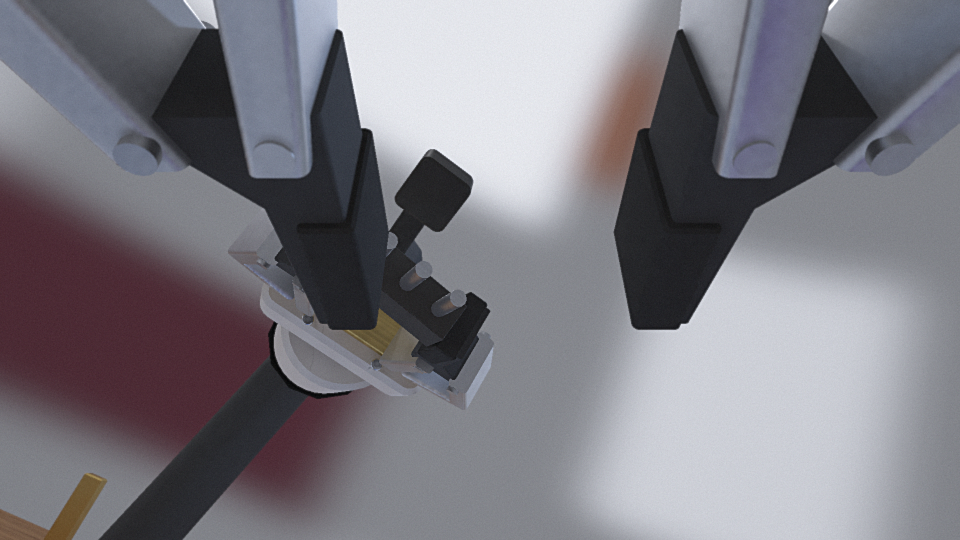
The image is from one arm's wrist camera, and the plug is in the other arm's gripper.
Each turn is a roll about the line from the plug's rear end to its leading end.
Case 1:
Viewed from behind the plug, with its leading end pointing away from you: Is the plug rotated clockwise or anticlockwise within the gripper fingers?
Anticlockwise

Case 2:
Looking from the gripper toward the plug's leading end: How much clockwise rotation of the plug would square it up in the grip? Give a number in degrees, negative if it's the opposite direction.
5

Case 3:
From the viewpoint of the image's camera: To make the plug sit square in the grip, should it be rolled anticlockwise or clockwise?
Anticlockwise

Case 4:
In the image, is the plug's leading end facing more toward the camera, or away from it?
Toward

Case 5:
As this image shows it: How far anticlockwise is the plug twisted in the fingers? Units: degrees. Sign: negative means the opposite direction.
-5
